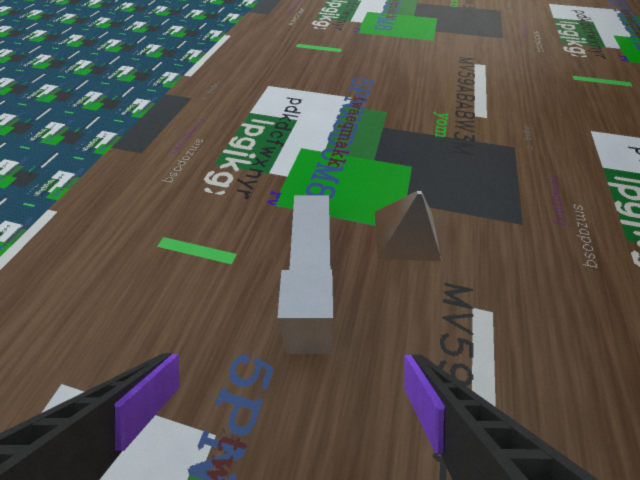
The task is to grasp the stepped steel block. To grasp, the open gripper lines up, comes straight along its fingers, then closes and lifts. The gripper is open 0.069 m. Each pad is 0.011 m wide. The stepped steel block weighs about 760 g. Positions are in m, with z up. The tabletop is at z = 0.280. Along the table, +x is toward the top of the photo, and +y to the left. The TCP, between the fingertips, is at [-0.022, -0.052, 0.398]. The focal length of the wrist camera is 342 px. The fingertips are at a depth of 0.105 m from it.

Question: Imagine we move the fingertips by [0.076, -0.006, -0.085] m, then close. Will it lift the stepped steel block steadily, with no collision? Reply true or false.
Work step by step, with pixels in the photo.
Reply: Open fingertips: [262, 288] and [370, 288]
Their height above the table: 0.033 m
Way in: clear.
The fingers overlap it by 0.036 m from their tips.
Width at the pads: 0.030 m
Once gripped, the pads press on it head-on.
Weight: about 760 g
Center of mass: [309, 278]
The pads can hold that.
Answer: true
